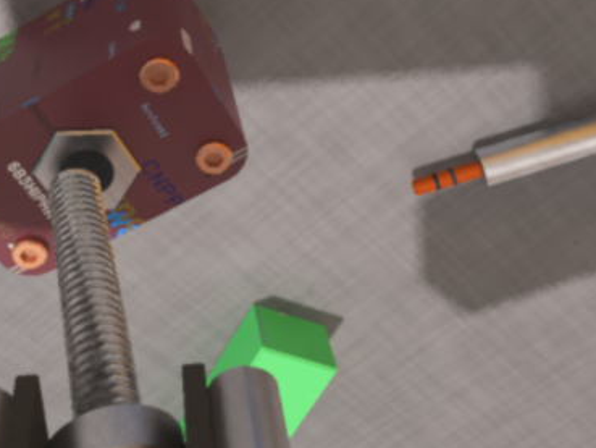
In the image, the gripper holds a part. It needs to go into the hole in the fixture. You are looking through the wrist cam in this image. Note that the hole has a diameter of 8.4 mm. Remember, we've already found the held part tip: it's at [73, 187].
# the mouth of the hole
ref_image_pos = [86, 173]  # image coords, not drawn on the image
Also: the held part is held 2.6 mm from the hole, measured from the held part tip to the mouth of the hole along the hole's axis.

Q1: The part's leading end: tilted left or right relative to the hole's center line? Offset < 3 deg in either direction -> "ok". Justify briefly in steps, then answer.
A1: Leading end at [73, 187]
30 mm back along its center line: [98, 349]
If it were straight, that would be at [62, 332]
The difference has a component of 37.3 px right
At about 8.47 px/mm, that's 37.3 / 8.47 = 4.4 mm
Its tail end leans asin(4.4 / 30) = 8° that way, so its leading end points left
Final answer: Left

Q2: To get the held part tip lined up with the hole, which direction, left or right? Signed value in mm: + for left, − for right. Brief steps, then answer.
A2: Leading end at [73, 187], hole at [86, 173]
Gap along the axis ≈ 2.6 mm
Pushed straight in, it lands at [74, 177]
Its miss has a component of 11.9 px left
Scale that way ≈ 6.64 px/mm
Offset = 11.9 / 6.64 = 1.8 mm
Final answer: -1.8

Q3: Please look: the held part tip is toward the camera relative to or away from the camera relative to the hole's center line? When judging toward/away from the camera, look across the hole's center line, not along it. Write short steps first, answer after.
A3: Leading end at [73, 187], hole at [86, 173]
Gap along the axis ≈ 2.6 mm
Pushed straight in, it lands at [74, 177]
Its miss has a component of 5.2 px away from the camera
Scale that way ≈ 5.56 px/mm
Offset = 5.2 / 5.56 = 0.9 mm
Final answer: Away

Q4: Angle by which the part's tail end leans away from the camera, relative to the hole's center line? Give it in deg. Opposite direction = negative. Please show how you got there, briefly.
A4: Leading end at [73, 187]
30 mm back along its center line: [98, 349]
If it were straight, that would be at [62, 332]
The difference has a component of 19.0 px away from the camera
At about 6.37 px/mm, that's 19.0 / 6.37 = 3.0 mm
Its tail end leans asin(3.0 / 30) = 6° that way, so its leading end points toward the camera
Final answer: 6
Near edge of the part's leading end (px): [75, 167]
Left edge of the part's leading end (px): [48, 188]
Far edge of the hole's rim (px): [85, 196]
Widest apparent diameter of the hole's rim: 56 px
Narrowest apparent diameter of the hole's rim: 47 px
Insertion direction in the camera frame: [-0.07, -0.45, 0.89]
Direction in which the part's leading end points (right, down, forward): [-0.21, -0.54, 0.81]
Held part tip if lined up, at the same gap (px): [86, 182]
